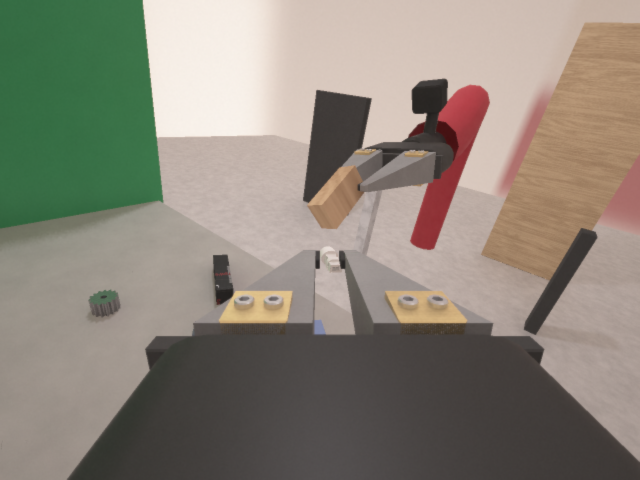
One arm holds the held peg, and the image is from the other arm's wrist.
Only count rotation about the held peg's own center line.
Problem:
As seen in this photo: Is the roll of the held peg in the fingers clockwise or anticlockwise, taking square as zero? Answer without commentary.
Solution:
Anticlockwise
